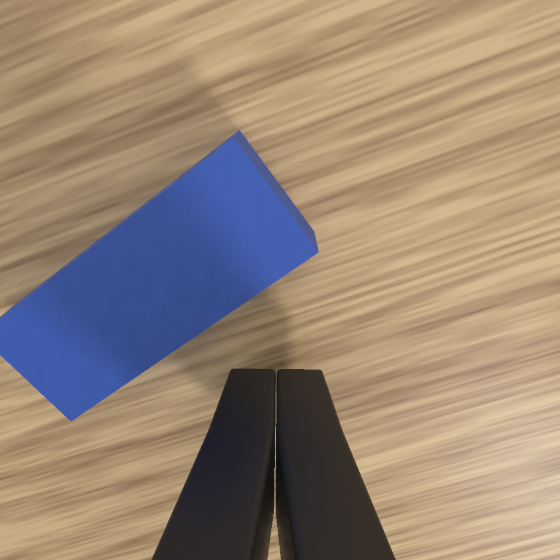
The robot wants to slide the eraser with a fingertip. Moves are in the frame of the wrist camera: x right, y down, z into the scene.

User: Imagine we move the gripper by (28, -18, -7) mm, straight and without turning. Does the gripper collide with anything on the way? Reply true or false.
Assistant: false

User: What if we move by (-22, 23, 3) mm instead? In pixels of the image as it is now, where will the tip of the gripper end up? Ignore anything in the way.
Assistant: (169, 517)
